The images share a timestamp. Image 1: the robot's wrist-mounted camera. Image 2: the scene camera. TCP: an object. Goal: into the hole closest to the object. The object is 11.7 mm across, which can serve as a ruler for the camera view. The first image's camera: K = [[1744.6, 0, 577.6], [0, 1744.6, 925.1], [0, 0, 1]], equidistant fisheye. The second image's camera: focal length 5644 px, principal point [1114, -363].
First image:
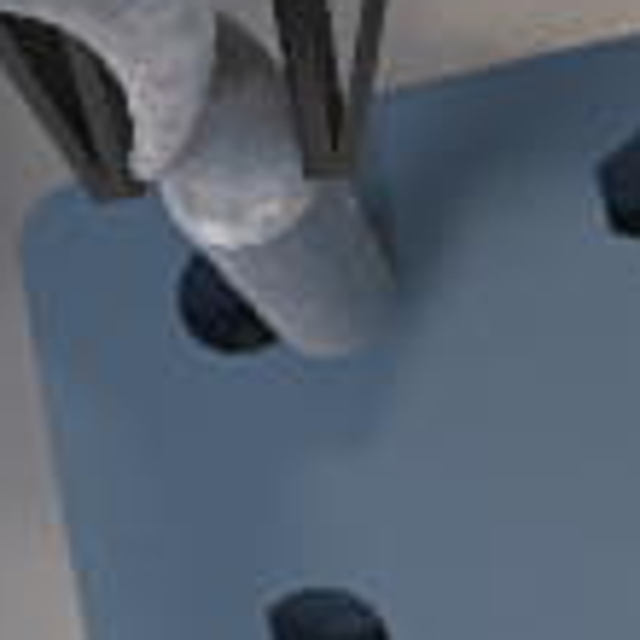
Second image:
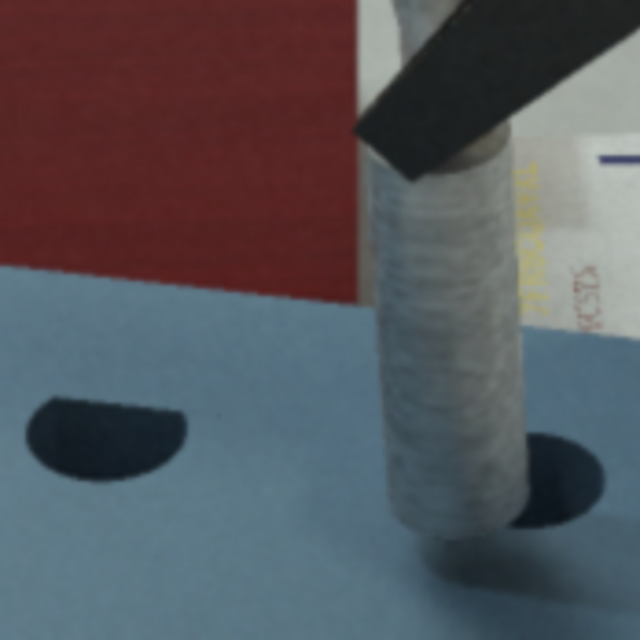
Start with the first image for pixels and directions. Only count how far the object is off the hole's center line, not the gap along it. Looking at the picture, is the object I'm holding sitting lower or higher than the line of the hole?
lower

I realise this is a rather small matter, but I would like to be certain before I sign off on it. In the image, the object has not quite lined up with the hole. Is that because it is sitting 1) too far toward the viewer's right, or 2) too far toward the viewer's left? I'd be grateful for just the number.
1

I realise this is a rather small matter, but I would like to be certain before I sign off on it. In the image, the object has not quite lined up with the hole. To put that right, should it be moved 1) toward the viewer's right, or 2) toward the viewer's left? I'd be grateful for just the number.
2

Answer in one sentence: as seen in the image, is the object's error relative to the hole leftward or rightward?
Its error is rightward.

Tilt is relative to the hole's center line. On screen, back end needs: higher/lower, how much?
Higher, 2.8°
